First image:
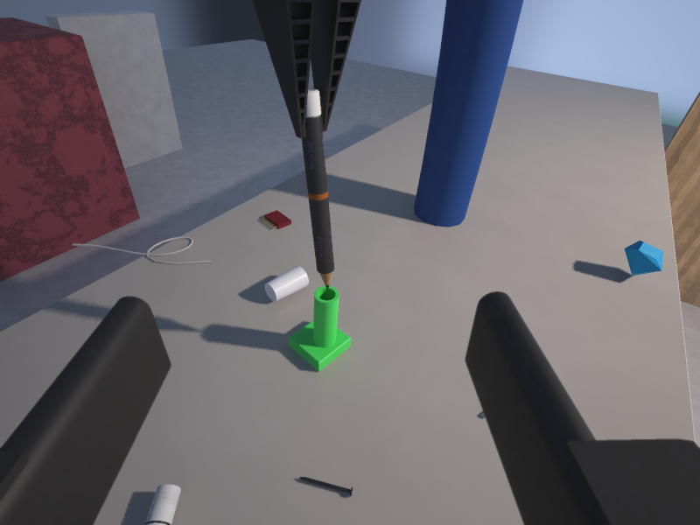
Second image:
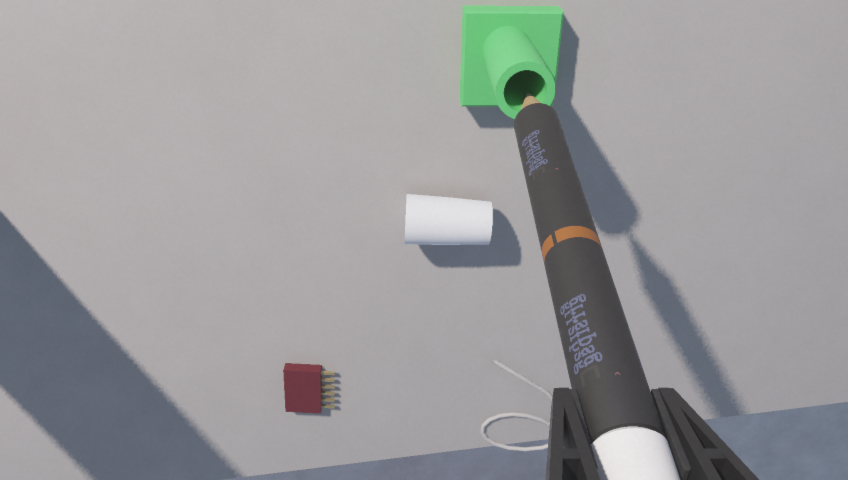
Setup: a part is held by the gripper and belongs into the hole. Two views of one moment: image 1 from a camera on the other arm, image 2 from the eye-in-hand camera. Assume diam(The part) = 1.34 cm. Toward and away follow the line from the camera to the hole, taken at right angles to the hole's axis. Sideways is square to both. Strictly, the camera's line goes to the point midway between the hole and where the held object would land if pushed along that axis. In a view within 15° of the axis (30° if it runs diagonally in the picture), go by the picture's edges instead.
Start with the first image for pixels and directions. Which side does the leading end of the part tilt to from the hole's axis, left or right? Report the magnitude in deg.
6.8° right

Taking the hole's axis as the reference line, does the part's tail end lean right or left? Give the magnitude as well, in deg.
6.8° left

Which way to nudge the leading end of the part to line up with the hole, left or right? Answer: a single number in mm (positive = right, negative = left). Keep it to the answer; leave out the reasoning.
-1

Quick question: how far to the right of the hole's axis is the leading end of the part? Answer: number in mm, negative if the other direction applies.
1

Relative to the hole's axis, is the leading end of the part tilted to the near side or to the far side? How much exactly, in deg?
6.3° to the near side

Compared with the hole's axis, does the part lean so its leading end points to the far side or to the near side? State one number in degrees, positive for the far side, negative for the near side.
-6.3

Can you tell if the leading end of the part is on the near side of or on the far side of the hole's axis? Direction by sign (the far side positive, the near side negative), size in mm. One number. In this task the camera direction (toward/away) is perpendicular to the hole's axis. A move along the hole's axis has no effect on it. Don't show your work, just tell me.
-1

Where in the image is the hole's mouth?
(326, 294)

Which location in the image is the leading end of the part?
(327, 288)

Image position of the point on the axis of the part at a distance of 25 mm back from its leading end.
(324, 261)

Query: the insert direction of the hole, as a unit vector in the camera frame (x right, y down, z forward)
[-0.07, 0.78, 0.62]

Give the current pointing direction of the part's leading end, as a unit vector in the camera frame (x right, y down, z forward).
[0.05, 0.85, 0.53]

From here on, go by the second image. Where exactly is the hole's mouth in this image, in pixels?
(525, 91)

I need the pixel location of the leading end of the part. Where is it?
(528, 95)

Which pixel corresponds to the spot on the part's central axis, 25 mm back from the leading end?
(539, 134)

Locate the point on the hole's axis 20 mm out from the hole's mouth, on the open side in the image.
(534, 111)

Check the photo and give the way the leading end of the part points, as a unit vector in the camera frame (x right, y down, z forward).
[0.00, -0.64, 0.77]

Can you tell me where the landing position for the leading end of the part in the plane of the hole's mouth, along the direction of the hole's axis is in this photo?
(525, 89)

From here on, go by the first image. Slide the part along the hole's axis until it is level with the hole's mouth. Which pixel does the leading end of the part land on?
(327, 294)

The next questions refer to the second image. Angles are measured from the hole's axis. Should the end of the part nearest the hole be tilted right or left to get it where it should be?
left

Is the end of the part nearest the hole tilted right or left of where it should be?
right
